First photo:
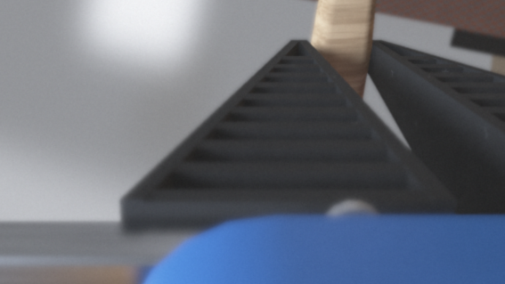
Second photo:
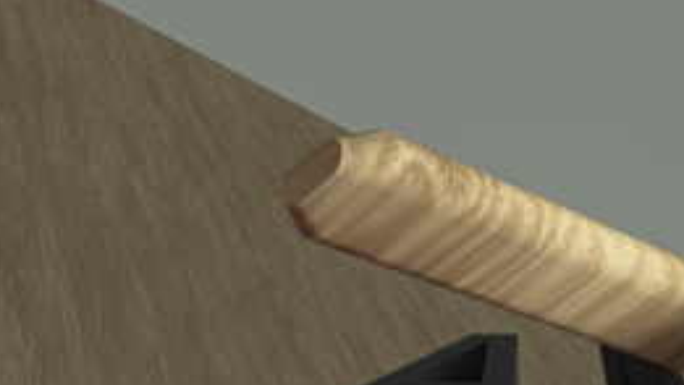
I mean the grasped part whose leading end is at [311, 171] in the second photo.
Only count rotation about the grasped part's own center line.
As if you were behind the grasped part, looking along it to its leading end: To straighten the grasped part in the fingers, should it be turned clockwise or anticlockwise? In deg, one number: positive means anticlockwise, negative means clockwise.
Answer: -5

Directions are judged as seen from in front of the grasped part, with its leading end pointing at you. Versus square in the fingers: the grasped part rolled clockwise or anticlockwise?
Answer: Clockwise

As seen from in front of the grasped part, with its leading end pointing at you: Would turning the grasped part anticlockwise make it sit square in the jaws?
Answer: Yes

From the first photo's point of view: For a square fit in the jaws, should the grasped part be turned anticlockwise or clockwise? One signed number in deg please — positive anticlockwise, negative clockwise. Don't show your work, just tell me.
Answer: -5
